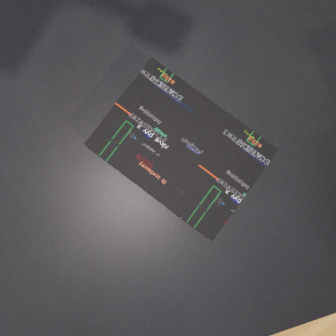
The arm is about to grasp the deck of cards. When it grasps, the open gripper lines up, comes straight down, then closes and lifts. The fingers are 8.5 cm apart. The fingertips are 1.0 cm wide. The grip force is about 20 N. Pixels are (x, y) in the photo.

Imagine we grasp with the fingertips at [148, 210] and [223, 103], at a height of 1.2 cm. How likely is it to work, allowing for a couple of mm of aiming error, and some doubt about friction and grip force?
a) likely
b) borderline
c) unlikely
a
